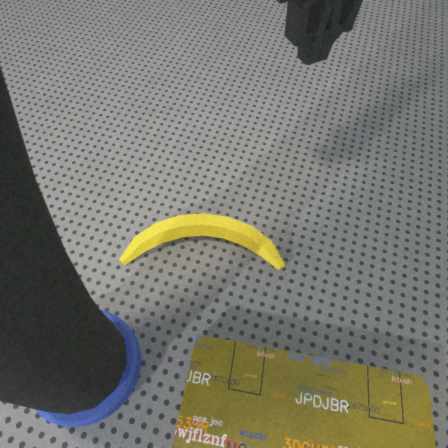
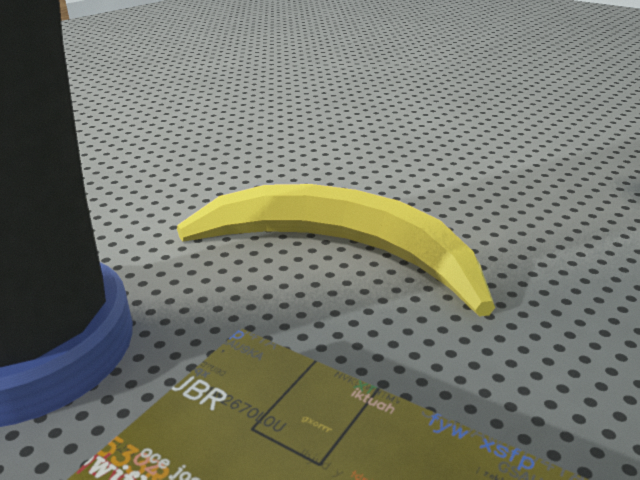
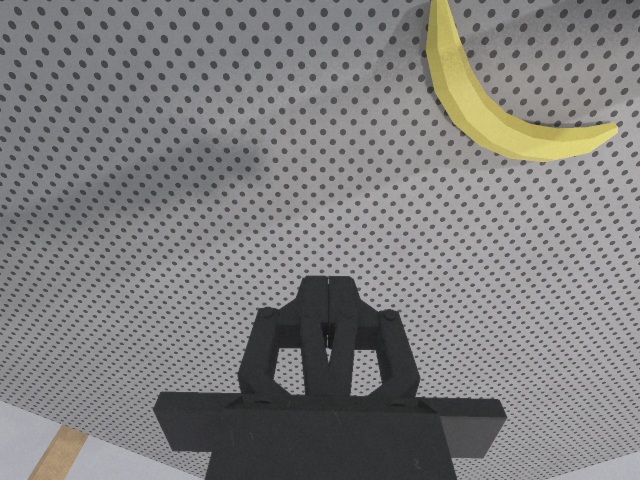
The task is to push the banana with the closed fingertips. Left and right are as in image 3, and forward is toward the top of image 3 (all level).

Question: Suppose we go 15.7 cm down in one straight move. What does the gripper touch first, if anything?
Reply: The table
